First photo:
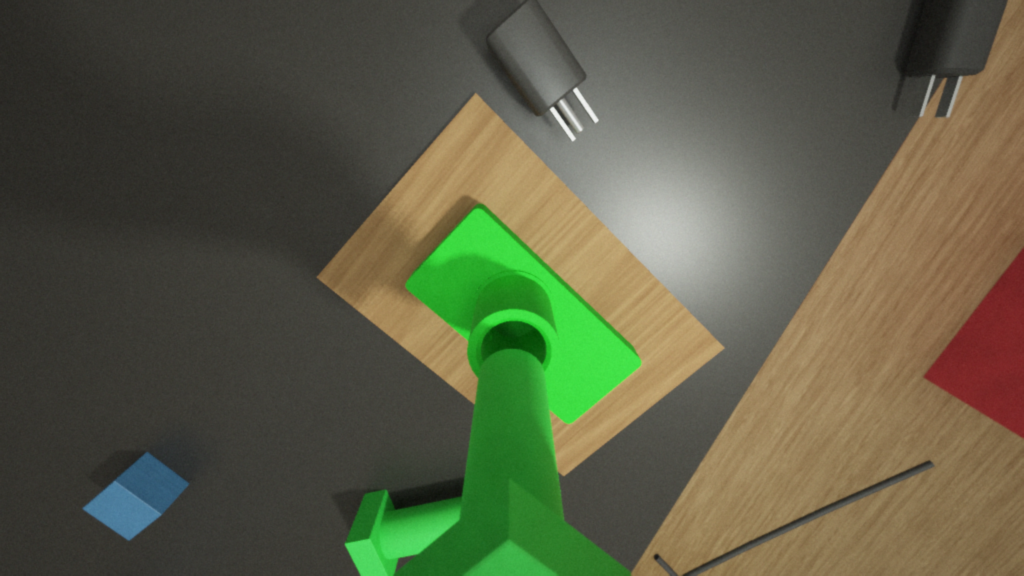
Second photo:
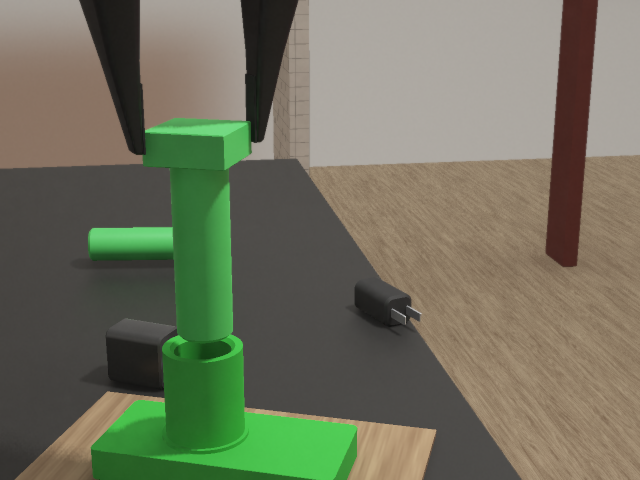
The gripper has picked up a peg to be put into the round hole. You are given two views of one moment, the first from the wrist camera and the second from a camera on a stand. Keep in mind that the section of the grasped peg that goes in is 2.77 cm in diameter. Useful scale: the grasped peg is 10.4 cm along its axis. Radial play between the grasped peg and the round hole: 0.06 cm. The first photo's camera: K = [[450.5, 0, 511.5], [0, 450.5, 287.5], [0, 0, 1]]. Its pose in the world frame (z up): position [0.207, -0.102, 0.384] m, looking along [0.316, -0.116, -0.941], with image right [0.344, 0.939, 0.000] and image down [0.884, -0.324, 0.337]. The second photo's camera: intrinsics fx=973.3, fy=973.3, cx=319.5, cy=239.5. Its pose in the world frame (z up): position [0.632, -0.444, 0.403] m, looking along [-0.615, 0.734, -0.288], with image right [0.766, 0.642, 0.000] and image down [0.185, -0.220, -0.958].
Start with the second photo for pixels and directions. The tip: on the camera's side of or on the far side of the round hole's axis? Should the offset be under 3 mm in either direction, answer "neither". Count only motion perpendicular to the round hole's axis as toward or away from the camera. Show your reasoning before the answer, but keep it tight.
The second photo: tip at [205, 334], round hole at [202, 346]
The first photo: tip at [511, 376], round hole at [513, 352]
Let g be the gap along the axis, d the offset away from the second photo's camera, and s the offset to the right in the second photo
s ≈ 1.5 mm
In the second photo it looks 6.0 mm out along the axis: 0.92 g + 0.39 d = 6.0
In the first photo it looks 9.7 mm out along the axis: 0.47 g - 0.81 d + 0.35 s = 9.7
Solving: g = 9.1 mm, d = -6.1 mm
=> Camera's side
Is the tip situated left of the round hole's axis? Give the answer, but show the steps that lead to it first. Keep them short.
Tip at [205, 334], round hole at [202, 346]
Gap along the axis ≈ 9.1 mm
Pushed straight in, it lands at [205, 350]
Its miss has a component of 3.1 px right
Scale that way ≈ 2.01 px/mm
Offset = 3.1 / 2.01 = 1.5 mm
=> No
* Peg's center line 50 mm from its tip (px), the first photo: [511, 459]
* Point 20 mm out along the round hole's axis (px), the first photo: [513, 376]
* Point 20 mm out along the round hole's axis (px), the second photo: [201, 309]
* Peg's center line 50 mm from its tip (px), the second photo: [201, 237]
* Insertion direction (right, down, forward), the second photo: [0.00, 0.96, 0.29]
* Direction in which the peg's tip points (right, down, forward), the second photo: [0.00, 0.96, 0.29]
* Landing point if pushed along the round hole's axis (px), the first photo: [511, 365]
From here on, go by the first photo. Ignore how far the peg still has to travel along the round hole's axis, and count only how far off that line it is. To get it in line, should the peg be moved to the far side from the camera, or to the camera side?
To the camera side, 6.2 mm.
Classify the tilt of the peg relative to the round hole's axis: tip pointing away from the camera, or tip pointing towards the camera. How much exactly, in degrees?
0°
